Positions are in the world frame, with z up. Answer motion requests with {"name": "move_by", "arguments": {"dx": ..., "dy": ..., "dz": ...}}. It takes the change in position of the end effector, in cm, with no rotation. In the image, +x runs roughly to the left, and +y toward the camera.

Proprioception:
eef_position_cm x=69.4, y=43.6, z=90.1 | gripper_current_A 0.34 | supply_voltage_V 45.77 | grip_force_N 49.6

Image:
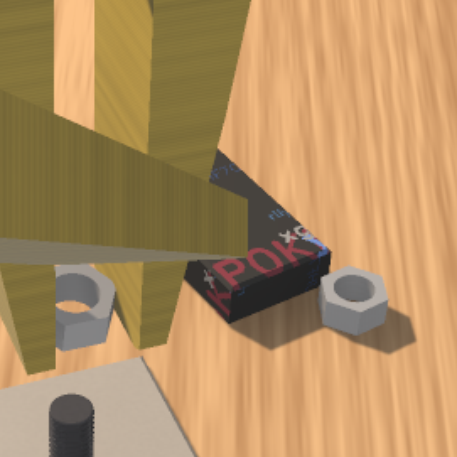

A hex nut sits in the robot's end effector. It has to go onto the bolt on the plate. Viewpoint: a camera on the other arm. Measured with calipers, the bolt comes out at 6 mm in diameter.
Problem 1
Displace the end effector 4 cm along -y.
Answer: {"name": "move_by", "arguments": {"dx": 0.0, "dy": -4.0, "dz": 0.0}}
